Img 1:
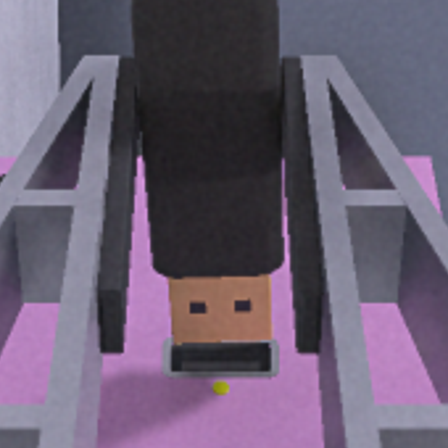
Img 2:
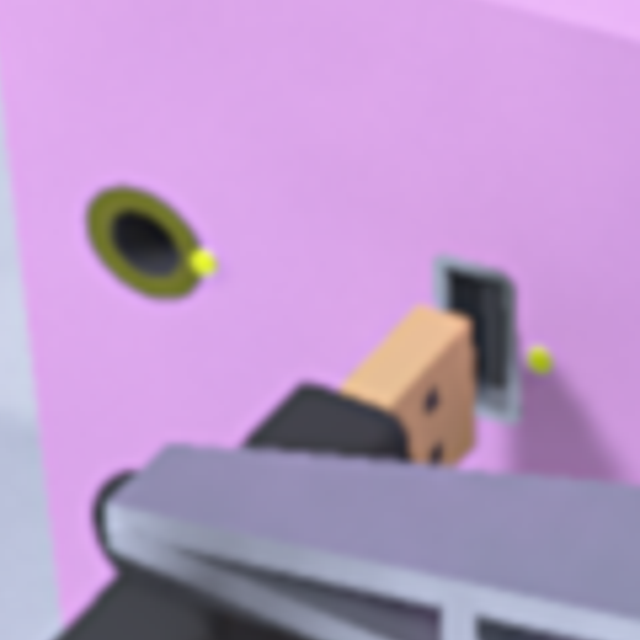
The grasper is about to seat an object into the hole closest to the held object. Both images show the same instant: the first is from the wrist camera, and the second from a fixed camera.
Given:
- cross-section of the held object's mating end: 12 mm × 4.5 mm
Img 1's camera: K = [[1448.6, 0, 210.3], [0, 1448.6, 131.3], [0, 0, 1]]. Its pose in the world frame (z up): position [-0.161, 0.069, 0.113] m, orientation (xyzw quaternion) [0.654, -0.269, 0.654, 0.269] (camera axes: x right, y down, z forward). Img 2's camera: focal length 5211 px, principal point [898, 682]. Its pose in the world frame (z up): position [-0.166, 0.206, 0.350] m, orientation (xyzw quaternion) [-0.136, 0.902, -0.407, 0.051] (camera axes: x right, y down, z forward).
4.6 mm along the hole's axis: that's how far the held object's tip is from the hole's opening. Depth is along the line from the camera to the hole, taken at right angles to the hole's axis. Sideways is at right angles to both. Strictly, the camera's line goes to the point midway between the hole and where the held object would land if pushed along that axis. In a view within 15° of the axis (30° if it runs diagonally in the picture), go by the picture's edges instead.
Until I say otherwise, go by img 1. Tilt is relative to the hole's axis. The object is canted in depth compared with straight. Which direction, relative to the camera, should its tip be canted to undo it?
Away from the camera
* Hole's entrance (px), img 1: [220, 356]
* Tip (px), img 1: [222, 330]
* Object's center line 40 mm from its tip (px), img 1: [206, 43]
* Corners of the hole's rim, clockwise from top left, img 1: [170, 342], [270, 342], [271, 371], [169, 371]
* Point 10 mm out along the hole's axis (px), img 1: [221, 298]
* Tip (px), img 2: [448, 373]
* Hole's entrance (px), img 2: [477, 340]
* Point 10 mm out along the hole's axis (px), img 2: [413, 417]
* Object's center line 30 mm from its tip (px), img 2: [219, 622]
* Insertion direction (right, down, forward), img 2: [0.40, -0.60, 0.69]
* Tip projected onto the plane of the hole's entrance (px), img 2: [477, 338]
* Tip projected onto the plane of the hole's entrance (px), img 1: [222, 357]

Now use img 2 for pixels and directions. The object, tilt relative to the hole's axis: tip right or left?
Right

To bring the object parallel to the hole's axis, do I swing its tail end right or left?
Right
